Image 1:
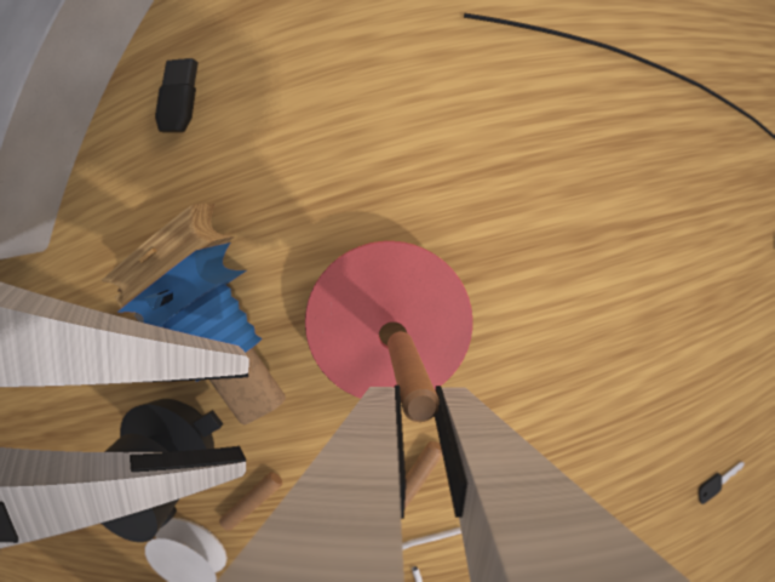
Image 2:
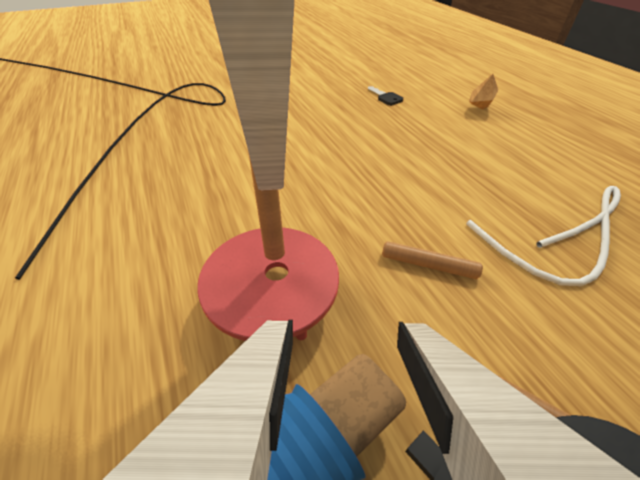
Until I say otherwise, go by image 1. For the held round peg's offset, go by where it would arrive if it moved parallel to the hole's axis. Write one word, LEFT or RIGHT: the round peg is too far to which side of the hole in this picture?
RIGHT

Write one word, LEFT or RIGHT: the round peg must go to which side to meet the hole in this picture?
LEFT

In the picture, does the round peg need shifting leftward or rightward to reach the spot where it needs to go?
It needs shifting leftward.

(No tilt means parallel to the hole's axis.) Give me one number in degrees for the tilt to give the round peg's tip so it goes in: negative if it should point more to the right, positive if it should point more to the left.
-4°

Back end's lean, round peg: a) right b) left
a
